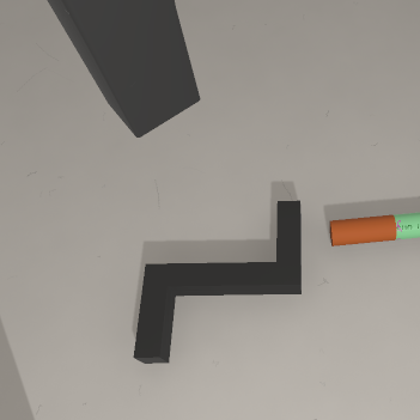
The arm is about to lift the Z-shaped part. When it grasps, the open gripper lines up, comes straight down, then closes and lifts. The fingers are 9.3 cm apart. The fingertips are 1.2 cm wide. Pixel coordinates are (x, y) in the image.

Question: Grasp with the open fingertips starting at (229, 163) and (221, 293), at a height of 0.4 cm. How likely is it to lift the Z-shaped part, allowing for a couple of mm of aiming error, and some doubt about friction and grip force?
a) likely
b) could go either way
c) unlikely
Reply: b
